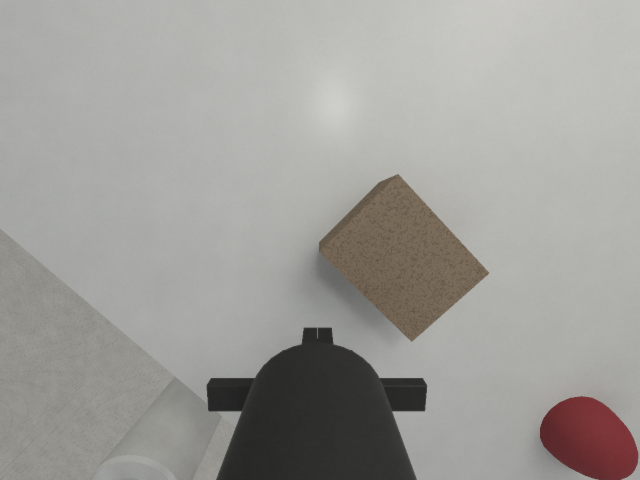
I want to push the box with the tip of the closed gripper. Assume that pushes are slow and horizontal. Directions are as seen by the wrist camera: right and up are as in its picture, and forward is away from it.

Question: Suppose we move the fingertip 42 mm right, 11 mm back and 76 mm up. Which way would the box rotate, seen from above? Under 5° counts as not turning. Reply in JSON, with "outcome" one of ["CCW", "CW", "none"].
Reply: {"outcome": "CW"}

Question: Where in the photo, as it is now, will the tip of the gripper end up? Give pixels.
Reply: (374, 238)

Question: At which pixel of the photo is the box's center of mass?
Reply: (394, 255)

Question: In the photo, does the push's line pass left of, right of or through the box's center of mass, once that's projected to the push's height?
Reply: Left of it
